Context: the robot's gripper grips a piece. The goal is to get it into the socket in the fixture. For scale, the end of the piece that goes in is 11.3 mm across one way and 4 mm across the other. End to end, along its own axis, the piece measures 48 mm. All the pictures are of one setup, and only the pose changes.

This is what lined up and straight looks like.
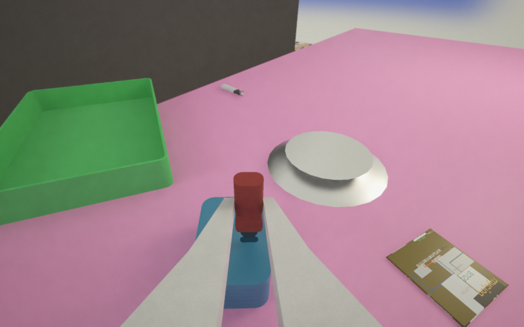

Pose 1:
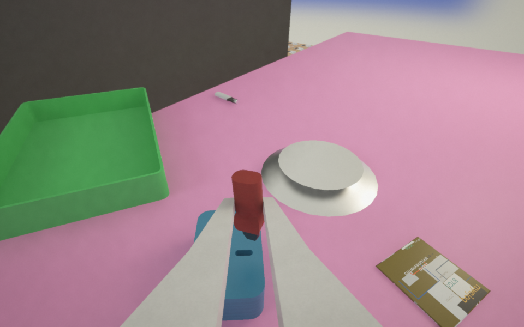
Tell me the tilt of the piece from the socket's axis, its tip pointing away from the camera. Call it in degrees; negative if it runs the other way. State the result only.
-4.1

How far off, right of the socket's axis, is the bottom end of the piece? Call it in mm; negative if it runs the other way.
5.1

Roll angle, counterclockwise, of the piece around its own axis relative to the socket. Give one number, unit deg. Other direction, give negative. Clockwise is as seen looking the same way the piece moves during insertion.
-22.9

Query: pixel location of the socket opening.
(243, 252)
